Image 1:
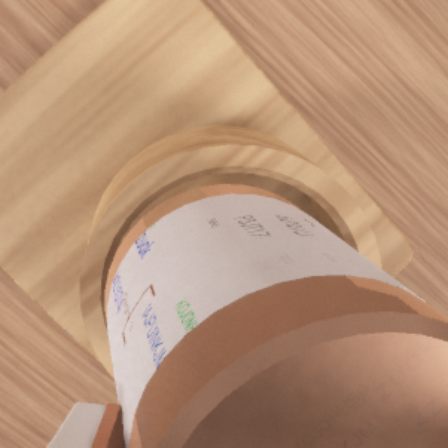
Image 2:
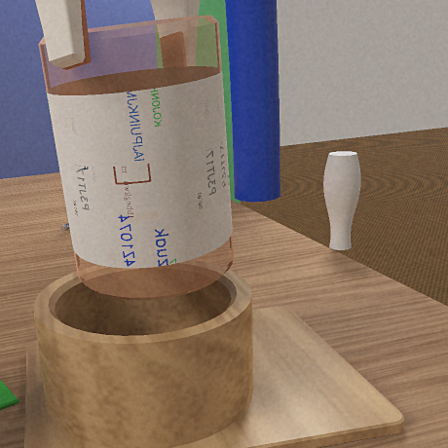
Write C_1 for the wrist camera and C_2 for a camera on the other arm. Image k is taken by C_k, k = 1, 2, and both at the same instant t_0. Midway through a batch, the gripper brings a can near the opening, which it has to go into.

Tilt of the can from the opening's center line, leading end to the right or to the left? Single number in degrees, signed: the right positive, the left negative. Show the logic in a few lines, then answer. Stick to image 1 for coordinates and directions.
Leading end at (222, 296)
50 mm back along its center line: (283, 396)
If it were straight, that would be at (257, 399)
The difference has a component of 26.0 px to the right
At about 5.83 px/mm, that's 26.0 / 5.83 = 4.5 mm
Its rear end leans asin(4.5 / 50) = 5° that way, so its leading end points to the left
=> -5
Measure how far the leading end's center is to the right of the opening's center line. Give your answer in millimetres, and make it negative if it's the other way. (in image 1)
-2.9
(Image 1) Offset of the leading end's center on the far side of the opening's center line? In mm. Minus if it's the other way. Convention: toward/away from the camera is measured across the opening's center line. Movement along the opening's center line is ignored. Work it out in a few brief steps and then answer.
Image 1: leading end at (222, 296), opening at (235, 296)
Image 2: leading end at (155, 265), opening at (142, 293)
Let g be the gap along the axis, d the offset away from image 1's camera, and s the offset to the right in image 1
s ≈ -2.9 mm
In image 1 it looks -1.0 mm out along the axis: 0.38 g + 0.92 d + 0.02 s = -1.0
In image 2 it looks 9.4 mm out along the axis: 0.93 g + 0.1 d - 0.36 s = 9.4
Solving: g = 9.5 mm, d = -5.0 mm
=> -5.0
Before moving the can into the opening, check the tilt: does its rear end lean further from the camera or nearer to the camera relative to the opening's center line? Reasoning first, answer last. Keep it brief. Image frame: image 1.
If it were straight, the can would be seen about 22° from end-on
It's seen about 24° from end-on
Its rear end leans 24 - 22 = 2° further from the camera, so its leading end points nearer to the camera
=> Further
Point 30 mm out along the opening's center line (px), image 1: (254, 346)
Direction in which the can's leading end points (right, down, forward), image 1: [-0.33, -0.08, 0.94]
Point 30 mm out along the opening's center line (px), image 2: (136, 212)
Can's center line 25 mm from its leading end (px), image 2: (148, 199)
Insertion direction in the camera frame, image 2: [0.07, 0.96, 0.28]
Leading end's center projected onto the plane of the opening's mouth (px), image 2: (157, 290)
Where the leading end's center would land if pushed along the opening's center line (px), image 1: (218, 282)
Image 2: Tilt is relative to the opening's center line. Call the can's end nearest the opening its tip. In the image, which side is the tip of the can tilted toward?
Right
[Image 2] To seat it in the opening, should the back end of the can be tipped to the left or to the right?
right
